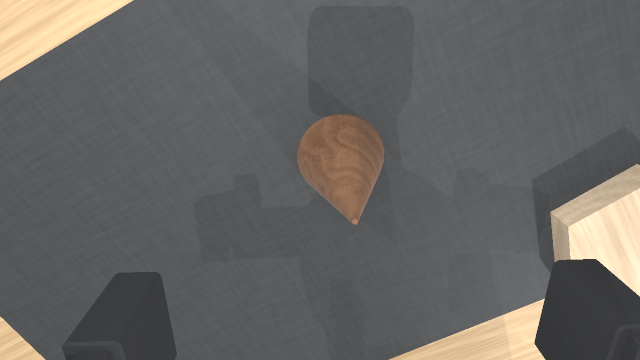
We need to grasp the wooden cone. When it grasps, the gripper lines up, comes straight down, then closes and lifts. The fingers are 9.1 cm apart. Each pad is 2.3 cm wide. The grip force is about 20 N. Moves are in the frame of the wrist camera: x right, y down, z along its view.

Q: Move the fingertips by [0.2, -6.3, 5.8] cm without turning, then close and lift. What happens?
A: The fingers miss it, and close on air.

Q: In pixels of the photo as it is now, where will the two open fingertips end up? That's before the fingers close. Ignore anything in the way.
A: [231, 100] and [467, 95]
